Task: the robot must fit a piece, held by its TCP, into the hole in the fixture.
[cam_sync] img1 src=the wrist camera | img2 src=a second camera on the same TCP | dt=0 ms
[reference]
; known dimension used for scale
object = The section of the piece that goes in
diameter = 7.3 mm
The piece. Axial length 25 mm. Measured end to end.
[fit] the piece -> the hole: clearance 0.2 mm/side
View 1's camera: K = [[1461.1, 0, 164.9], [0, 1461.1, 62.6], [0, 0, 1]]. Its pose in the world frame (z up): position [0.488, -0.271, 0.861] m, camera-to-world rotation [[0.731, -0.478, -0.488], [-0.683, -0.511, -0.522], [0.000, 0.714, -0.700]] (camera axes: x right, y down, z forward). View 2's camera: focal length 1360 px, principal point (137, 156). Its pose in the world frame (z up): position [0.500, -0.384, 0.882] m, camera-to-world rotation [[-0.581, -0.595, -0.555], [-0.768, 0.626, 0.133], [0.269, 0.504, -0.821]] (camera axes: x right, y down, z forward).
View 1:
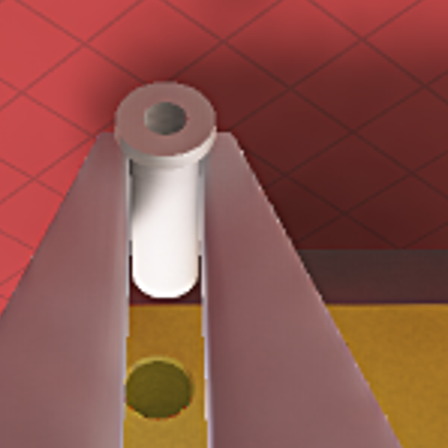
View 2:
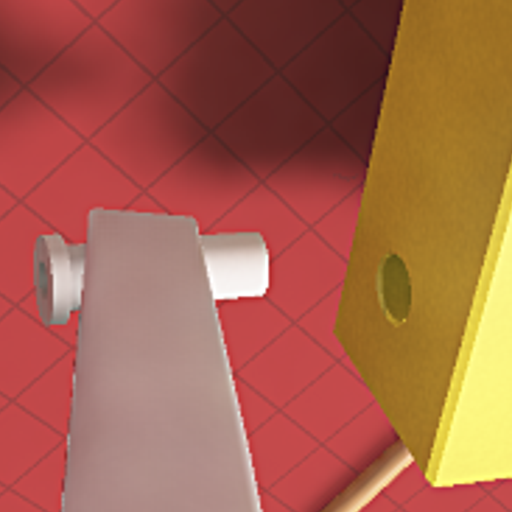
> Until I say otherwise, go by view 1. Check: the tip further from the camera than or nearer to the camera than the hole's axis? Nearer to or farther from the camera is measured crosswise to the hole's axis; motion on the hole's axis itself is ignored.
further
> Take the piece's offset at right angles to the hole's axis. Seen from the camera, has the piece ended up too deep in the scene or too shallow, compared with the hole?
Too deep
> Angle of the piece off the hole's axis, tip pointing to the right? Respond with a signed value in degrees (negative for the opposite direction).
0
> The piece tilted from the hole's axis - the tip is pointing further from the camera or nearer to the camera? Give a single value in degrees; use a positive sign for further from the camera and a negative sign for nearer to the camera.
0
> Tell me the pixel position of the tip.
(165, 270)
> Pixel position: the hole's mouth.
(158, 387)
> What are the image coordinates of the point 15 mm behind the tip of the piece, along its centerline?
(165, 183)
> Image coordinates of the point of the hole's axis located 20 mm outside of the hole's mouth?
(157, 284)
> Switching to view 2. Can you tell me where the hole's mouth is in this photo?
(393, 288)
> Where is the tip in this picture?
(257, 263)
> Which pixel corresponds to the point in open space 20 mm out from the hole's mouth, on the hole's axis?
(228, 302)
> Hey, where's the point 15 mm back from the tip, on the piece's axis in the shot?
(131, 273)
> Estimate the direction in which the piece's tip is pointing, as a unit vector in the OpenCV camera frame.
[0.96, -0.05, 0.28]
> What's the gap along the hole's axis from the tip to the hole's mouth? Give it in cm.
1.47 cm
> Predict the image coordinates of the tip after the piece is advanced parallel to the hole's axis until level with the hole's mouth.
(374, 254)
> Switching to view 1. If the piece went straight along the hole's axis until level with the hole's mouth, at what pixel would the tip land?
(165, 345)
